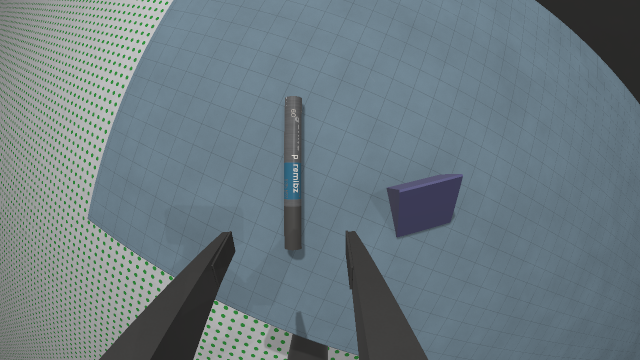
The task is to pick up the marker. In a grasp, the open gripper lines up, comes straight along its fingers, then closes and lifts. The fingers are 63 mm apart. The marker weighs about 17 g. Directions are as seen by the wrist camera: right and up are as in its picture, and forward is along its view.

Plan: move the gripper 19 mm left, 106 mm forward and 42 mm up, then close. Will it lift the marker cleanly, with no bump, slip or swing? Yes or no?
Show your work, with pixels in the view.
Open fingertips: (247, 172) and (314, 170)
Their height above the table: 6 mm
Way in: clear.
The fingers overlap it by 13 mm from their tips.
Width at the pads: 15 mm
Once gripped, the pads press on it head-on.
Weight: about 17 g
Center of mass: (292, 173)
The pads can hold that.
Answer: Yes

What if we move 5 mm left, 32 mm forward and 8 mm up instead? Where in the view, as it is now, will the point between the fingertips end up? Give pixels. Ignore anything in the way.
(286, 219)

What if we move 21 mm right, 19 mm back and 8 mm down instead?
(327, 267)

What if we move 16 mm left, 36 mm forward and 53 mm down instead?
(272, 301)

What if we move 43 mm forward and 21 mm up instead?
(295, 198)

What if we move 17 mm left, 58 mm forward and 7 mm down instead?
(274, 233)

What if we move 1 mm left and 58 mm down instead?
(289, 332)

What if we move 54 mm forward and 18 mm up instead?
(296, 202)

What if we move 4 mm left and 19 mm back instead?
(274, 250)
